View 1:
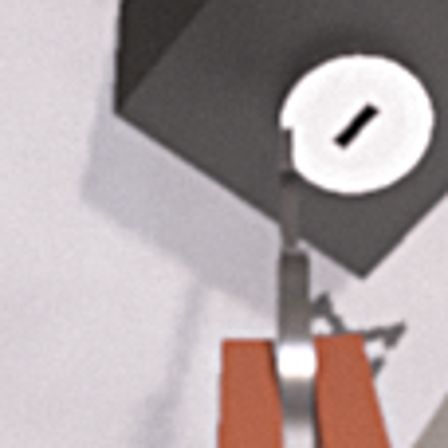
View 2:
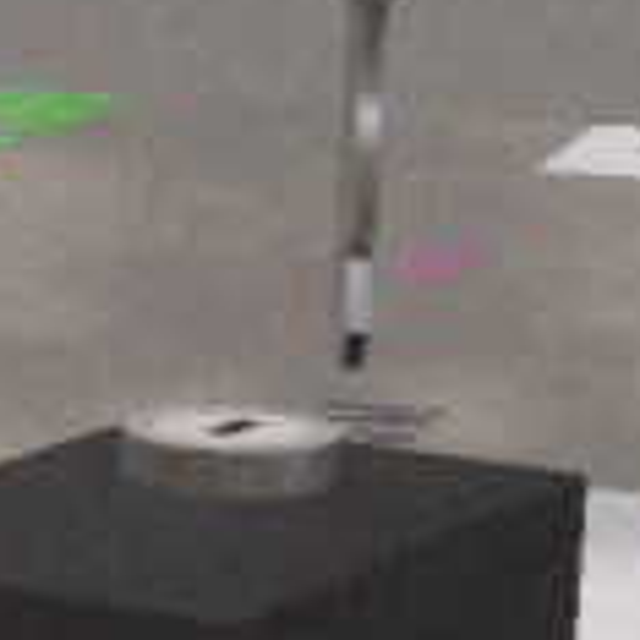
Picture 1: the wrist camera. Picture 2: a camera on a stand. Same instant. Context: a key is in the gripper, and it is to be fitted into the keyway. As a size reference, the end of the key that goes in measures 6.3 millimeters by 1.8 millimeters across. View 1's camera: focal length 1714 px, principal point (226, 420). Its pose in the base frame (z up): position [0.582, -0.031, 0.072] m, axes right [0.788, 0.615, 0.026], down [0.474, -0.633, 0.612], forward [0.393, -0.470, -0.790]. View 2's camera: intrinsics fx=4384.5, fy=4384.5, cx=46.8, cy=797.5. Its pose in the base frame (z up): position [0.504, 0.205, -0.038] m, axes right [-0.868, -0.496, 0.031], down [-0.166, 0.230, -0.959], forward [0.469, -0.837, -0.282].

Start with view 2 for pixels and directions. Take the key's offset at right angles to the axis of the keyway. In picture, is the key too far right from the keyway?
Yes
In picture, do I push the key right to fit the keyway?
No
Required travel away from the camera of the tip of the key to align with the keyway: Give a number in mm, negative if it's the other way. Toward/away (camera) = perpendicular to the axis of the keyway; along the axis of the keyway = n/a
0.2
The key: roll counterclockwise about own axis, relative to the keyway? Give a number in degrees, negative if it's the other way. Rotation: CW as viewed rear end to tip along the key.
38.8
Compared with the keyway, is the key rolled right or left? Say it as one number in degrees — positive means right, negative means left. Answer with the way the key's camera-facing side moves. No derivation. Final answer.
38.8
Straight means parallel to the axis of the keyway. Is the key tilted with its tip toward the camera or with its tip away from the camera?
It's tilted 7.5° with its tip toward the camera.
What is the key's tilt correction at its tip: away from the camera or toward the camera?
The tip needs 7.5° away from the camera.
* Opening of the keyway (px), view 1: (356, 125)
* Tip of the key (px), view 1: (286, 132)
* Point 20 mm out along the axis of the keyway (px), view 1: (372, 214)
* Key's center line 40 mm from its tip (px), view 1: (293, 375)
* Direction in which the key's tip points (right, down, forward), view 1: [0.01, -0.71, 0.71]
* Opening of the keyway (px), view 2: (233, 428)
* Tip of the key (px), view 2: (348, 369)
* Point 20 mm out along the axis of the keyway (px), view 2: (244, 171)
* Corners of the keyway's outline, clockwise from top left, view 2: (199, 433), (240, 419), (265, 423), (225, 437)
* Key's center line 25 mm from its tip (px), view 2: (366, 41)
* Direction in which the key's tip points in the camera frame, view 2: [-0.04, 0.99, 0.15]
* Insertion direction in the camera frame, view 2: [-0.03, 0.96, 0.28]
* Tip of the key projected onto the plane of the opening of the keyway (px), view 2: (345, 433)
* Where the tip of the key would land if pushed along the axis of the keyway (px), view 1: (283, 111)
